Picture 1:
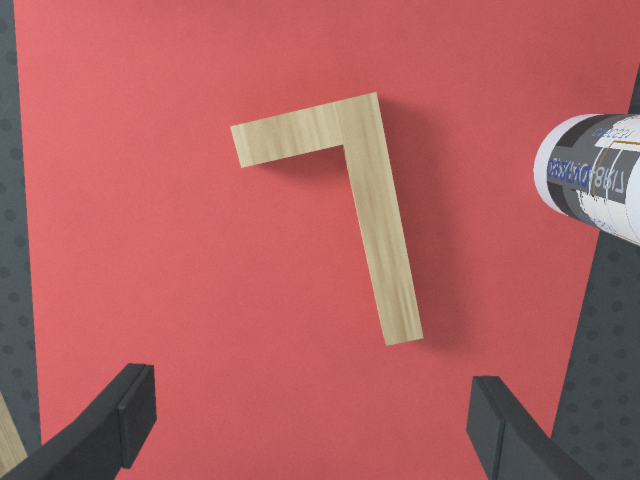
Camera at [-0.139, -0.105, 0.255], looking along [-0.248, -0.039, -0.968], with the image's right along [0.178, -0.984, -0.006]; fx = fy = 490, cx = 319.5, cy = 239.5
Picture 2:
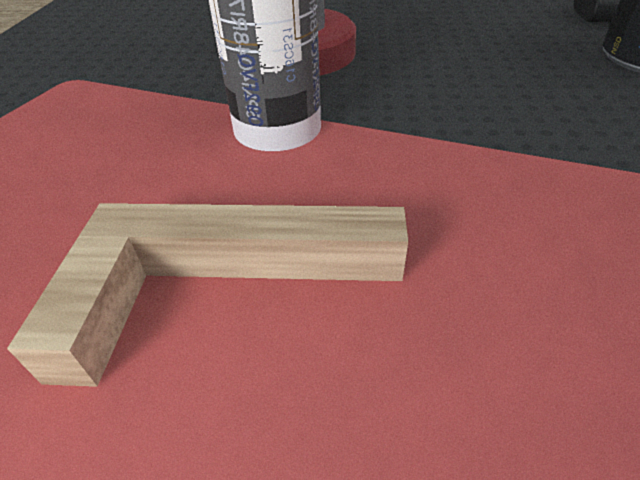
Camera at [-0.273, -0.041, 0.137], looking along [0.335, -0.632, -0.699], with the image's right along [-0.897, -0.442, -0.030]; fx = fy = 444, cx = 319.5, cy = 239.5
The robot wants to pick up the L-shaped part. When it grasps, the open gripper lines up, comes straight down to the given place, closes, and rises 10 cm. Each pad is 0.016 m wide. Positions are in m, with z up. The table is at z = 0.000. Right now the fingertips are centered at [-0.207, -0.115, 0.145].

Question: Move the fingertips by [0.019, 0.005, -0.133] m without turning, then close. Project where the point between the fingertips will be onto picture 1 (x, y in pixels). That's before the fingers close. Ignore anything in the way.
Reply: [315, 214]

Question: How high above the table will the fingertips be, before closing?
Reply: 0.012 m

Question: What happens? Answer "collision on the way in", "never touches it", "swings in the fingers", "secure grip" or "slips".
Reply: collision on the way in

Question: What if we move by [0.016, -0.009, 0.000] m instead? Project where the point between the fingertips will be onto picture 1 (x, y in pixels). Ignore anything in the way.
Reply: [360, 348]

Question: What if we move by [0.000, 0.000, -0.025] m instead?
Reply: [314, 349]

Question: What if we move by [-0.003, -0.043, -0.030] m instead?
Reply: [446, 375]

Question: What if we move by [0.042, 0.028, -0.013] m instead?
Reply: [234, 206]
